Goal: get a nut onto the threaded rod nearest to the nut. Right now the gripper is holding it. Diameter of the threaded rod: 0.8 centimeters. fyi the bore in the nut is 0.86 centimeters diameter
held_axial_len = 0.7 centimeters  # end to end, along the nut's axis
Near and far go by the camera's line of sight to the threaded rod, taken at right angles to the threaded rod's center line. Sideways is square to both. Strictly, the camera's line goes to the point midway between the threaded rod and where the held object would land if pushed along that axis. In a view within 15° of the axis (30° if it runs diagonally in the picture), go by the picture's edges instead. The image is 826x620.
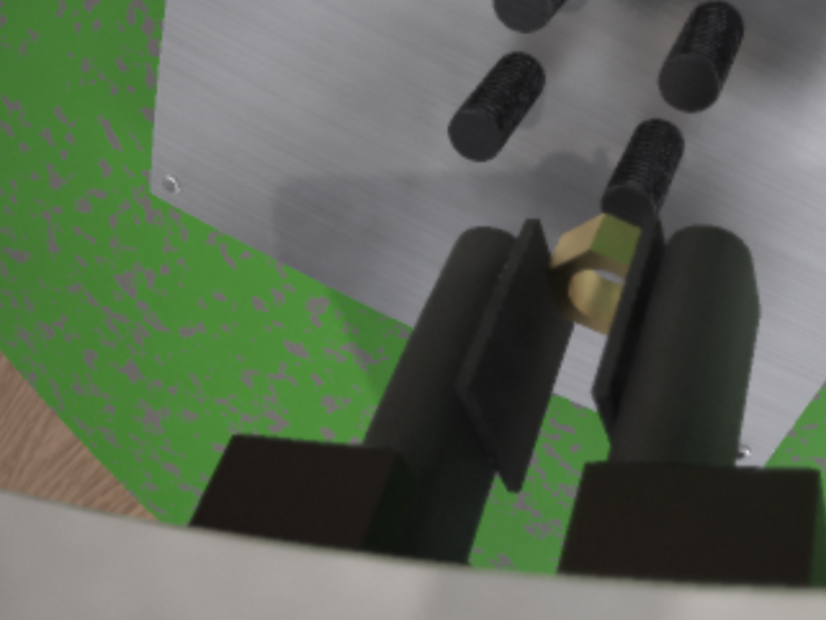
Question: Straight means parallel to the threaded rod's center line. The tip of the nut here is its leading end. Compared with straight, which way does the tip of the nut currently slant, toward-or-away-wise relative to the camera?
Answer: Toward the camera

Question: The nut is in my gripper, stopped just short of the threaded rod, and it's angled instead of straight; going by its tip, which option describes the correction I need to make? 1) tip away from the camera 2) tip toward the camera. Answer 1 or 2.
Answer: 1

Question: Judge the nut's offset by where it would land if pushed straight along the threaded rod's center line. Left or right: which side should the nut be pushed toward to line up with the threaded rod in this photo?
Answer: left

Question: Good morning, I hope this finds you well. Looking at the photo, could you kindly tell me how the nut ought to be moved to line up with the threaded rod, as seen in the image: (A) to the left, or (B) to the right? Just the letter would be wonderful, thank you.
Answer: A

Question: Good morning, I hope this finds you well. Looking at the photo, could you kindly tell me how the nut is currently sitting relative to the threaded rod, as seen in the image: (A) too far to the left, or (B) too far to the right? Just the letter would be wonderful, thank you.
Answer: B
